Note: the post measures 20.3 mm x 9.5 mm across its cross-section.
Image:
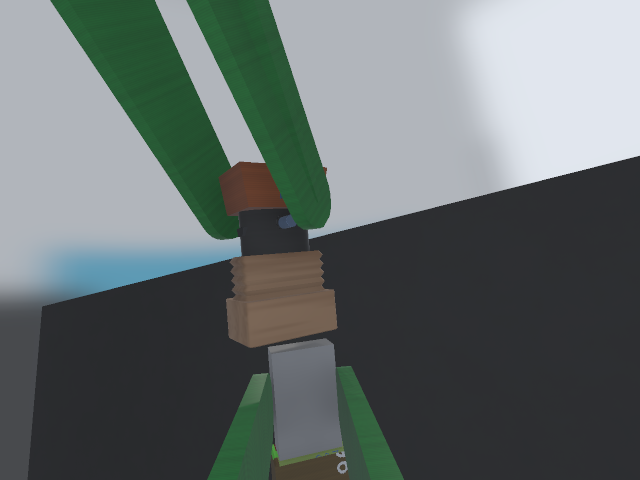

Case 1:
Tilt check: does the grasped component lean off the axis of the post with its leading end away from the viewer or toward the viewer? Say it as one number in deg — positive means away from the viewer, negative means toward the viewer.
0

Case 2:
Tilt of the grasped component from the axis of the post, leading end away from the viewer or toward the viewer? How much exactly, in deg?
0 degrees

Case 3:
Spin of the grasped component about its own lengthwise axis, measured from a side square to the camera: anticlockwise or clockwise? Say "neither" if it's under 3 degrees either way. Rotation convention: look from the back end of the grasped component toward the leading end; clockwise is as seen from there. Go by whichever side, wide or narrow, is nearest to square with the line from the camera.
anticlockwise

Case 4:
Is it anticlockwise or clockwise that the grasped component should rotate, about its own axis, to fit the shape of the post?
clockwise

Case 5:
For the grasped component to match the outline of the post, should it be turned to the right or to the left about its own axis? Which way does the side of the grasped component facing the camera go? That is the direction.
left

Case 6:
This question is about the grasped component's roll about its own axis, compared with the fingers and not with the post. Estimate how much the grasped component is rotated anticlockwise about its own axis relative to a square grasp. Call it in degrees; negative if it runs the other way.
-31
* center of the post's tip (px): (300, 345)
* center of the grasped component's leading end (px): (283, 333)
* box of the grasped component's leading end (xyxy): [227, 321, 339, 348]
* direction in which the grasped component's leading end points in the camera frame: [0.08, 1.00, -0.04]
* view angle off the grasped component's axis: 78 degrees
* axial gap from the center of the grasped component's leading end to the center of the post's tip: 3.8 mm
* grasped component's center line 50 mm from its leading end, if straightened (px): (271, 187)
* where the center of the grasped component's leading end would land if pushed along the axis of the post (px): (284, 344)
